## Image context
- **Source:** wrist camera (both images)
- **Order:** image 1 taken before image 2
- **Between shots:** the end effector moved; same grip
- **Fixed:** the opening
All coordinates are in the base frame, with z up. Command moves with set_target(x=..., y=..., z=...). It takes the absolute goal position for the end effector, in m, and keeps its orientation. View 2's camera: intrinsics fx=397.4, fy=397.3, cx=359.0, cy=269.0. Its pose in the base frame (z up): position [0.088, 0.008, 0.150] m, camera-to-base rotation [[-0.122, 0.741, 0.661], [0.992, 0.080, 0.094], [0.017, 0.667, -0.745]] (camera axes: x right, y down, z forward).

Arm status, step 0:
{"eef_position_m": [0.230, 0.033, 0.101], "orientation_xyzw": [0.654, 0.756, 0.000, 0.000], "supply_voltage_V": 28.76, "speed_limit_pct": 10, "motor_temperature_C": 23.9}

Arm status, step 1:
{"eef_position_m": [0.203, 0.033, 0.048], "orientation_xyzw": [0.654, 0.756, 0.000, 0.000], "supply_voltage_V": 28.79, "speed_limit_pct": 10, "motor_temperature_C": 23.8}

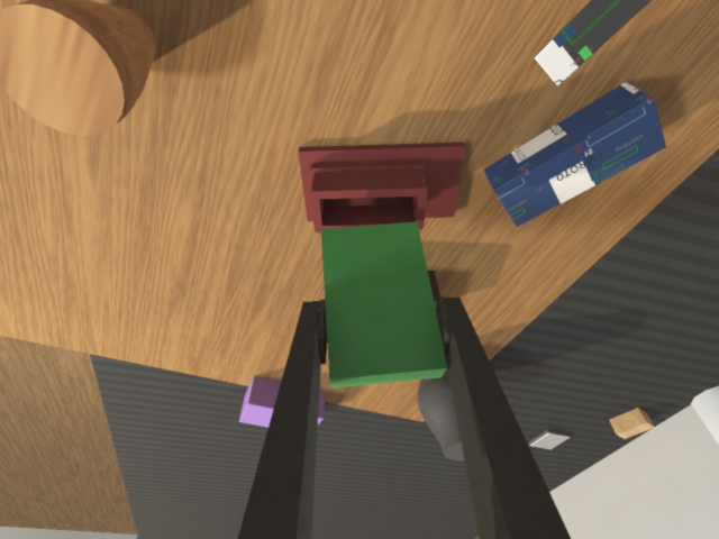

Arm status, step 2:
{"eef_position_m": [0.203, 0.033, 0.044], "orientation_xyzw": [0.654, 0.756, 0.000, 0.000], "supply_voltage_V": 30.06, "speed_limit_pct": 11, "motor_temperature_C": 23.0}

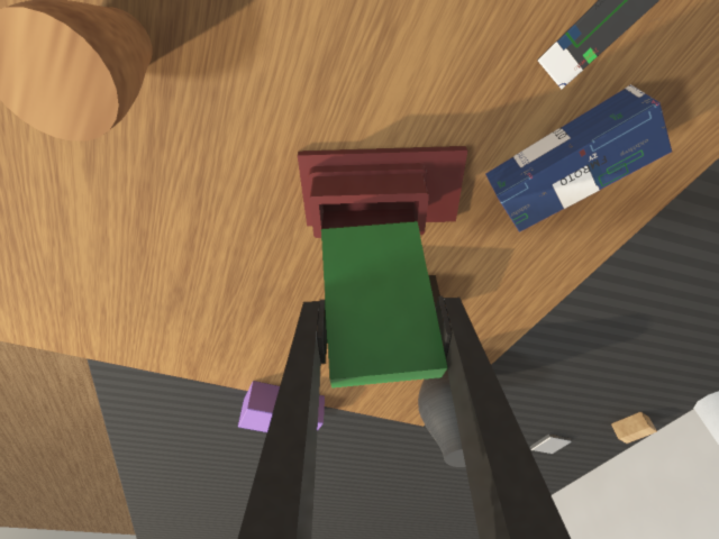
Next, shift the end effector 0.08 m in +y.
set_target(x=0.203, y=0.113, z=0.044)
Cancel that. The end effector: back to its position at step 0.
set_target(x=0.230, y=0.033, z=0.101)
